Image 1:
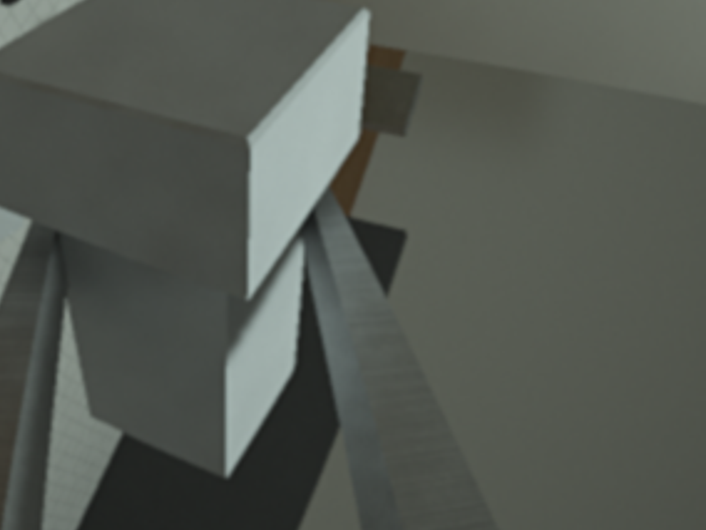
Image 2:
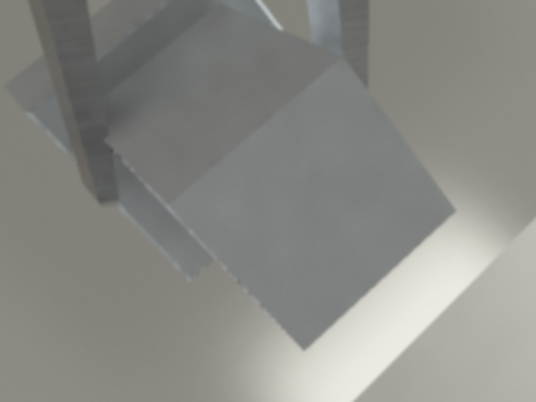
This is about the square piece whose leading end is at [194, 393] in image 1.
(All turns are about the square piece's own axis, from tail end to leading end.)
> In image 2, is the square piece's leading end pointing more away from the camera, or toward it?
toward
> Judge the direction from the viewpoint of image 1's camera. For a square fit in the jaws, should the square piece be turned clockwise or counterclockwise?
counterclockwise
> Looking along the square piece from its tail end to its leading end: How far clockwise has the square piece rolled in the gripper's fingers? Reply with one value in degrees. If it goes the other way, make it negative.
31
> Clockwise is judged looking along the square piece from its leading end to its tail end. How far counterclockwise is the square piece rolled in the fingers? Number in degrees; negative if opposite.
31
